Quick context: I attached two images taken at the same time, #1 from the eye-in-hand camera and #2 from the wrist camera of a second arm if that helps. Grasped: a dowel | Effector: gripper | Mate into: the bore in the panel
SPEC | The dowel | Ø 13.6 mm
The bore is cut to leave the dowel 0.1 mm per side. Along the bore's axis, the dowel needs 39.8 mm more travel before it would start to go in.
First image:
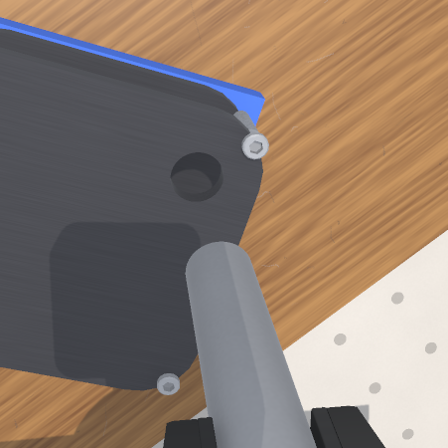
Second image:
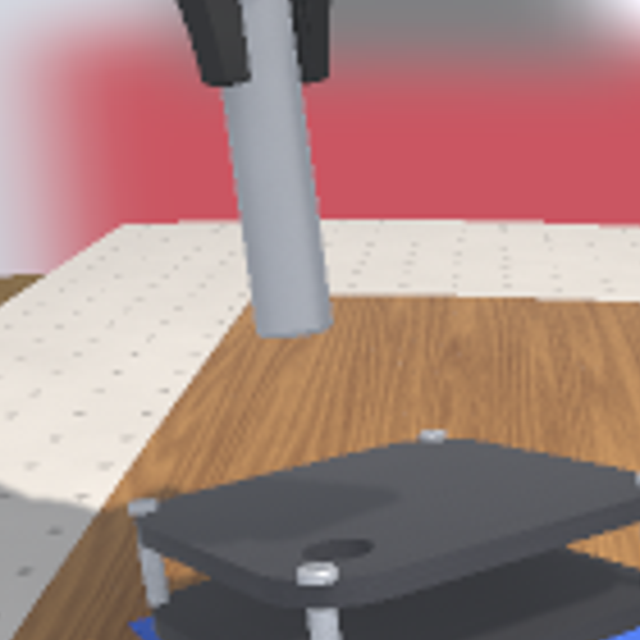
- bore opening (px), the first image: (197, 177)
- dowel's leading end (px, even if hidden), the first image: (218, 268)
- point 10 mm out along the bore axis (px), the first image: (201, 193)
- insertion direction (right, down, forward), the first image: [-0.09, -0.39, 0.92]
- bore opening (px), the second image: (337, 549)
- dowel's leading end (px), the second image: (295, 333)
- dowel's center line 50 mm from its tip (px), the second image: (256, 54)
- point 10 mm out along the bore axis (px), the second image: (331, 496)
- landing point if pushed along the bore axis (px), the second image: (323, 548)
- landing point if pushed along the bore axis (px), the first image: (198, 189)
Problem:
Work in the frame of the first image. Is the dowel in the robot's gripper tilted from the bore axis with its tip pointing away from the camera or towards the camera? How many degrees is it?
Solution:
0 deg
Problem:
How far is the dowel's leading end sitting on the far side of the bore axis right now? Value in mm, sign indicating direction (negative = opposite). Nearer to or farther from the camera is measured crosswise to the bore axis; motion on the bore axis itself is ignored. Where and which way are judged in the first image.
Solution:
3.3
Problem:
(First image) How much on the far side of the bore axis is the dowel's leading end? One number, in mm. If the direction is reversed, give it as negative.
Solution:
3.3
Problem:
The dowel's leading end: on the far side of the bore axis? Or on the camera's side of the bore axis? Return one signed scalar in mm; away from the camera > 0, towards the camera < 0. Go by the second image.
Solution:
2.1
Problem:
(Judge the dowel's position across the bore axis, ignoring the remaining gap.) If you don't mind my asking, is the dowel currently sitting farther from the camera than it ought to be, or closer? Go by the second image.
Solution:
farther
